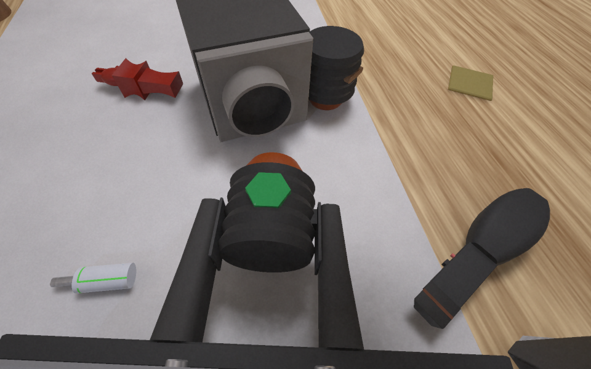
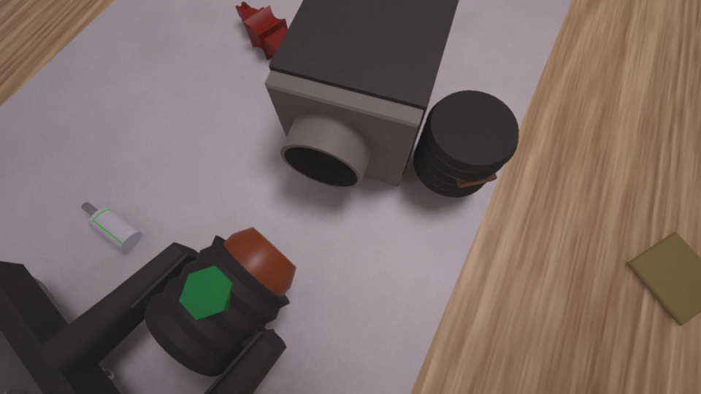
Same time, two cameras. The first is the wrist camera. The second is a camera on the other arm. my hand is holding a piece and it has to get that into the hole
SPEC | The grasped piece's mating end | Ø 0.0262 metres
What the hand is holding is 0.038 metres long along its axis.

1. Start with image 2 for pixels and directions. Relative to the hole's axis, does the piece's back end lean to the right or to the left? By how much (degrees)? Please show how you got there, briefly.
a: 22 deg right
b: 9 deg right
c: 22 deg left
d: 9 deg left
Leading end at (274, 247)
30 mm back along its center line: (206, 318)
If it were straight, that would be at (236, 339)
The difference has a component of 37.2 px to the left
At about 3.29 px/mm, that's 37.2 / 3.29 = 11.3 mm
Its back end leans asin(11.3 / 30) = 22° that way, so its leading end points to the right
Answer: c
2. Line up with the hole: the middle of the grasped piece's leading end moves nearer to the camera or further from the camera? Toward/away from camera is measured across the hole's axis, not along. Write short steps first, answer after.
Image 2: leading end at (274, 247), hole at (320, 168)
Image 1: leading end at (274, 168), hole at (262, 112)
Let g be the gap along the axis, d the offset away from image 2's camera, and s the offset to the right in image 2
s ≈ -4.6 mm
In image 2 it looks 30.5 mm out along the axis: 0.93 g + 0.37 d + 0.01 s = 30.5
In image 1 it looks -5.0 mm across the axis (right is positive): -0.51 d + 0.86 s = -5.0
Solving: g = 32.0 mm, d = 2.0 mm
Answer: Nearer
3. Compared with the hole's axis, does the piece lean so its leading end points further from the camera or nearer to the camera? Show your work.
If it were straight, the piece would be seen about 85° from end-on
It's seen about 91° from end-on
Its back end leans 91 - 85 = 6° further from the camera, so its leading end points nearer to the camera
Answer: Nearer
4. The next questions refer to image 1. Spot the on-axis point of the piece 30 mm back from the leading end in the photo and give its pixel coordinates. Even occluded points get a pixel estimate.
(268, 237)
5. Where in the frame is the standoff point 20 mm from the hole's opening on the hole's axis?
(276, 143)
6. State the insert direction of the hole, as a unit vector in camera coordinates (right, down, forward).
[-0.36, -0.78, 0.51]
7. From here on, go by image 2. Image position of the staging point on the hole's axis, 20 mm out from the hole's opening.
(301, 218)
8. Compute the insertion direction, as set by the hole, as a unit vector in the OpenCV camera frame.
[0.31, -0.89, 0.32]
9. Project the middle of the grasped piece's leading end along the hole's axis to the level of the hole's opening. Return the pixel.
(308, 165)
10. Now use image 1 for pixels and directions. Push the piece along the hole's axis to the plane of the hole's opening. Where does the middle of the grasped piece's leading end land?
(252, 115)
